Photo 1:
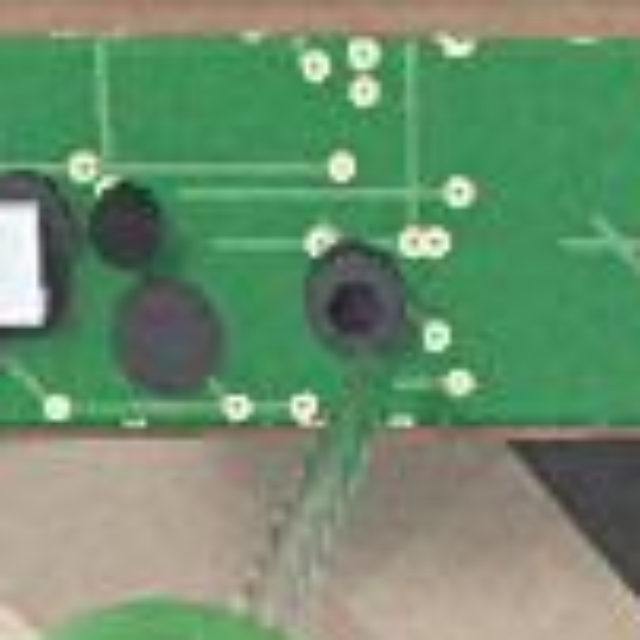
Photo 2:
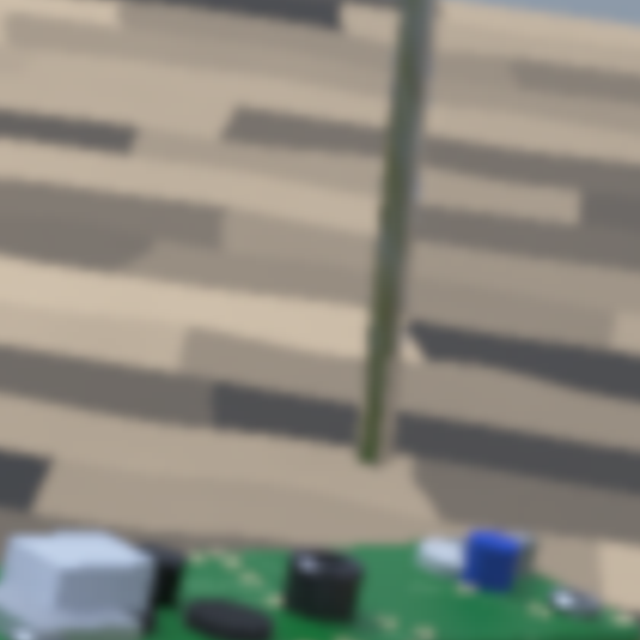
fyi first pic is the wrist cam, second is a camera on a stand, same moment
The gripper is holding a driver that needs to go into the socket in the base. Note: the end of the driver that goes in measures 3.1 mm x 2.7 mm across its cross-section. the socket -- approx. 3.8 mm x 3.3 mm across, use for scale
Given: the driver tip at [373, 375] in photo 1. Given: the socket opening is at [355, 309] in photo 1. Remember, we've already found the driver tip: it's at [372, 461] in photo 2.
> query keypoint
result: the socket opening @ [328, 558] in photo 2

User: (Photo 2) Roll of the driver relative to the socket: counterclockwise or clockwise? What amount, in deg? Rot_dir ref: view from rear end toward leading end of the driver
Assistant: Unclear from this view: probably between 18° clockwise and 13° counterclockwise. A closer look or another angle would help.
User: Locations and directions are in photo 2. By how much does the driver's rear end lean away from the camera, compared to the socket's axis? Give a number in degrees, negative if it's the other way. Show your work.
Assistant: If it were straight, the driver would be seen about 75° from end-on
It's seen about 69° from end-on
Its rear end leans 75 - 69 = 6° toward the camera, so its leading end points away from the camera
So: -6
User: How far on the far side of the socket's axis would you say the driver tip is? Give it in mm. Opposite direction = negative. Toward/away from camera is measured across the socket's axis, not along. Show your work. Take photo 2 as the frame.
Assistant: Photo 2: leading end at [372, 461], socket at [328, 558]
Photo 1: leading end at [373, 375], socket at [355, 309]
Let g be the gap along the axis, d the offset away from photo 2's camera, and s the offset to the right in photo 2
s ≈ 1.9 mm
In photo 2 it looks 8.6 mm out along the axis: 0.96 g + 0.28 d = 8.6
In photo 1 it looks 0.9 mm across the axis (right is positive): 0.75 d + 0.66 s = 0.9
Solving: g = 9.1 mm, d = -0.5 mm
So: -0.5
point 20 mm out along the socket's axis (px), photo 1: [361, 395]
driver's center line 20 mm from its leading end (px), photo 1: [331, 470]
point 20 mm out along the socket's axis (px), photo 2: [376, 329]
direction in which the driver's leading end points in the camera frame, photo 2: [-0.07, 0.97, 0.24]
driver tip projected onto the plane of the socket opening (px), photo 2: [350, 564]
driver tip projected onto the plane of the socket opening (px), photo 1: [370, 337]
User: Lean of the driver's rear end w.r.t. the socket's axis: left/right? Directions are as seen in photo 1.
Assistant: left
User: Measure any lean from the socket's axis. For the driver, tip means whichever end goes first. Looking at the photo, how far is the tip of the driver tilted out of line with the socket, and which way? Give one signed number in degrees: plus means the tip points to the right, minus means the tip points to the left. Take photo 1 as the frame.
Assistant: 8°
